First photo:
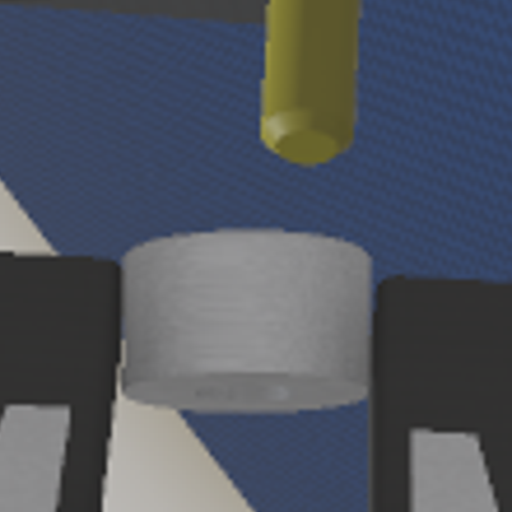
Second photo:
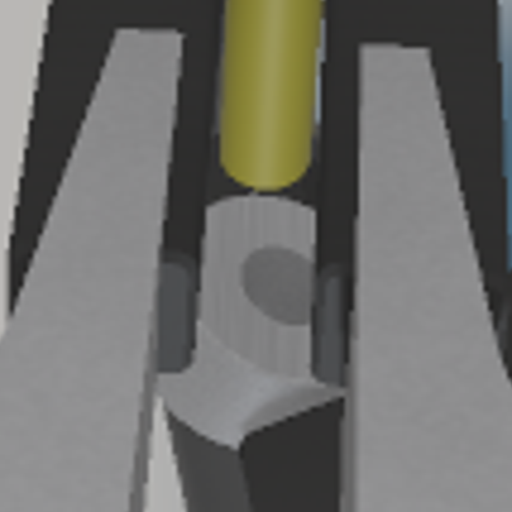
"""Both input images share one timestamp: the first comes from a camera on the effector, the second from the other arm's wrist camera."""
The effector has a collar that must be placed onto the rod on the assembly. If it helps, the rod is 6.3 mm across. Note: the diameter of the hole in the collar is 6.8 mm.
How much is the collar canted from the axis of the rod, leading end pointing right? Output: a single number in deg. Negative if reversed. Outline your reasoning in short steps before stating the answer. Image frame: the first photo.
Leading end at (245, 256)
10 mm back along its center line: (246, 405)
If it were straight, that would be at (237, 389)
The difference has a component of 9.5 px right
At about 15.43 px/mm, that's 9.5 / 15.43 = 0.6 mm
Its tail end leans asin(0.6 / 10) = 3° that way, so its leading end points left
So: -3

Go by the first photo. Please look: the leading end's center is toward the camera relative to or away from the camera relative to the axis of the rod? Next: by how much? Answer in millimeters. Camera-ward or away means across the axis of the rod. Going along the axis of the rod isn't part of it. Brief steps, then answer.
The first photo: leading end at (245, 256), rod at (306, 147)
The second photo: leading end at (285, 285), rod at (264, 162)
Let g be the gap along the axis, d the offset away from the first photo's camera, and s the offset to the right in the first photo
s ≈ -3.6 mm
In the first photo it looks 7.3 mm out along the axis: 0.84 g + 0.54 d + 0.01 s = 7.3
In the second photo it looks 2.0 mm across the axis (right is positive): -0.98 d - 0.22 s = 2.0
Solving: g = 9.5 mm, d = -1.2 mm
So: Toward, 1.2 mm

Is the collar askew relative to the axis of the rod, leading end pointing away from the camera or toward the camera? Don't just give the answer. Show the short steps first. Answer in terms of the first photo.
If it were straight, the collar would be seen about 59° from end-on
It's seen about 78° from end-on
Its tail end leans 78 - 59 = 19° away from the camera, so its leading end points toward the camera
So: Toward

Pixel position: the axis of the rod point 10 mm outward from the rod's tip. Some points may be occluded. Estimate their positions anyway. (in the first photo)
(299, 274)

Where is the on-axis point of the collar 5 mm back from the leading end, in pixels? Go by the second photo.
(260, 324)

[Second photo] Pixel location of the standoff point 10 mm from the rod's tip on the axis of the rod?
(258, 251)

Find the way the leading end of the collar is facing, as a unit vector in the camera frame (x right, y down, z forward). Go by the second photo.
[0.31, -0.64, -0.70]

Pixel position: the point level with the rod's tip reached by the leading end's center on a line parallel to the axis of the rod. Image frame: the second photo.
(291, 201)

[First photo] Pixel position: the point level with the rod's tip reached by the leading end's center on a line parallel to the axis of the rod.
(253, 134)

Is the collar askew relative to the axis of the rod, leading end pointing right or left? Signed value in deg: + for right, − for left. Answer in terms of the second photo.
+19

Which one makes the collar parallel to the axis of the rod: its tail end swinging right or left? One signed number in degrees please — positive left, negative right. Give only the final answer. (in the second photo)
-19
